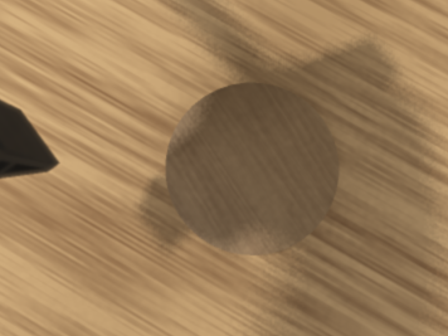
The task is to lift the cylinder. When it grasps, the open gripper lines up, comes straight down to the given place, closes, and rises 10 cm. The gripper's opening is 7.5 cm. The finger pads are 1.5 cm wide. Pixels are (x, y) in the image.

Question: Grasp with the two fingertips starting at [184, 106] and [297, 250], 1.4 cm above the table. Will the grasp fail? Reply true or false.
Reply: false
